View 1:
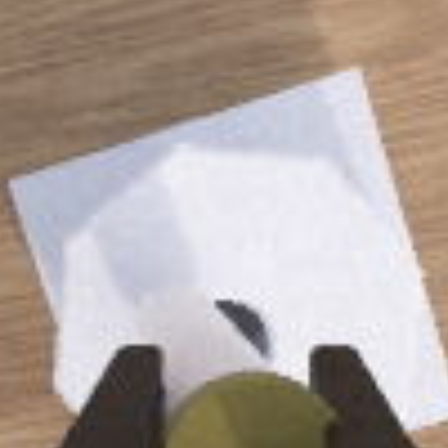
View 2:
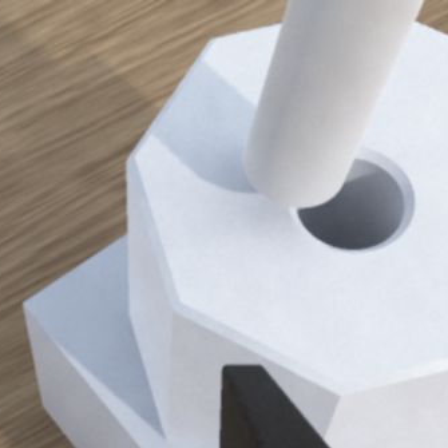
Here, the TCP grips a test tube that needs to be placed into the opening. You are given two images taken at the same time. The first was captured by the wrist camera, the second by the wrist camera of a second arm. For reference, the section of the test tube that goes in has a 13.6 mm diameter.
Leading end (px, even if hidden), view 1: (176, 325)
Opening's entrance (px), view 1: (224, 345)
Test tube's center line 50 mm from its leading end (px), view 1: (203, 376)
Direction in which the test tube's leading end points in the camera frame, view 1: [-0.11, -0.17, 0.98]
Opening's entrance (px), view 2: (351, 198)
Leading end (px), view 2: (292, 169)
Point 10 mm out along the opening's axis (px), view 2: (364, 154)
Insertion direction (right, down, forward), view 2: [0.04, 0.39, 0.92]
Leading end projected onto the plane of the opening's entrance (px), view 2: (287, 191)
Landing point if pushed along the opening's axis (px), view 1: (177, 321)

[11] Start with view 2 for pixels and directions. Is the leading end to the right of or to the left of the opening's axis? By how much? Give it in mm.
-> Left, 8.4 mm

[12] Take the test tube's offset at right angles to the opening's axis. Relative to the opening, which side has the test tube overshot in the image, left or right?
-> Left

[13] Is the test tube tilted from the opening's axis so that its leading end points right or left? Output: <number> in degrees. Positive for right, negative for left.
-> -5

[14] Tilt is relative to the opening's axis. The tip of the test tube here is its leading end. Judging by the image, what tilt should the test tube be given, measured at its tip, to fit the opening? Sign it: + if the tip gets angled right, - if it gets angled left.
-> 5°

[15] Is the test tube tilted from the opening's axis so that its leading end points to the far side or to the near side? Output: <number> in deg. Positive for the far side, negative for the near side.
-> -4

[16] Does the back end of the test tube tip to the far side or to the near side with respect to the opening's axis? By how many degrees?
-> Far side, 4 degrees
